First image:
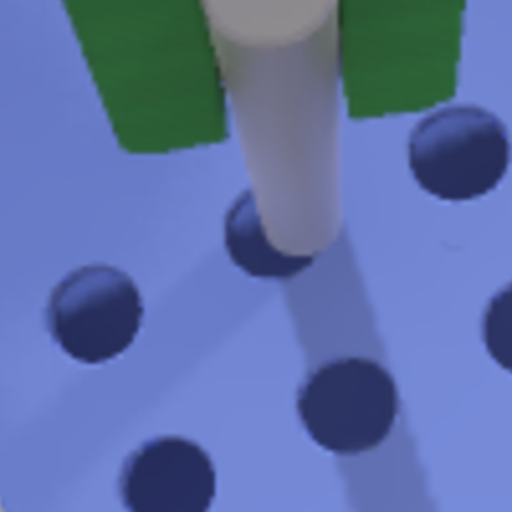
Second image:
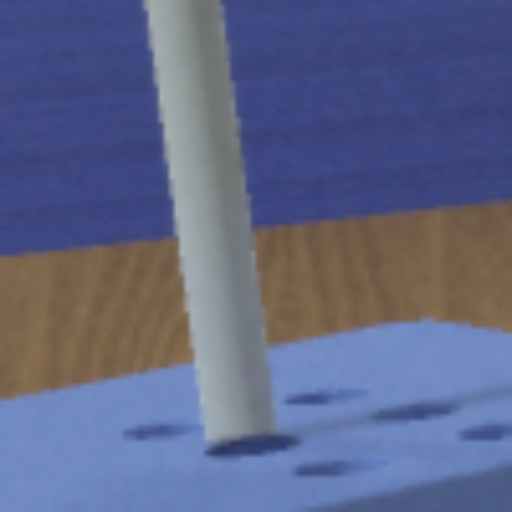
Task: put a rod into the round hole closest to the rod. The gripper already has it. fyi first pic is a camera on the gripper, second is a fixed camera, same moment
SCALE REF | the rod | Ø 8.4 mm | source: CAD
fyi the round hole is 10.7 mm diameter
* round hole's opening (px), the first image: [272, 231]
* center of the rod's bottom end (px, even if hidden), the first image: [302, 220]
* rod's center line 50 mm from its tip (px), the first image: [285, 104]
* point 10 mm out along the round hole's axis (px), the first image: [256, 214]
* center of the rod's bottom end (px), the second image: [242, 438]
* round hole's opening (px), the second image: [254, 446]
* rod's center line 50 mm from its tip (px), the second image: [186, 22]
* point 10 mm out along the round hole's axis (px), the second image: [243, 364]
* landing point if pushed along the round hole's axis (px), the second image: [243, 443]
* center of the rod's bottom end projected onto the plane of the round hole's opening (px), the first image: [303, 221]
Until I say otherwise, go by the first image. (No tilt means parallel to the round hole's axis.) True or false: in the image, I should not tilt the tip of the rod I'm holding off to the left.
True
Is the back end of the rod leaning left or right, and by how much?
Right, 7°
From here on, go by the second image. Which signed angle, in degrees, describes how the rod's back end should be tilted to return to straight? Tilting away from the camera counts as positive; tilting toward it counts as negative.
-7°
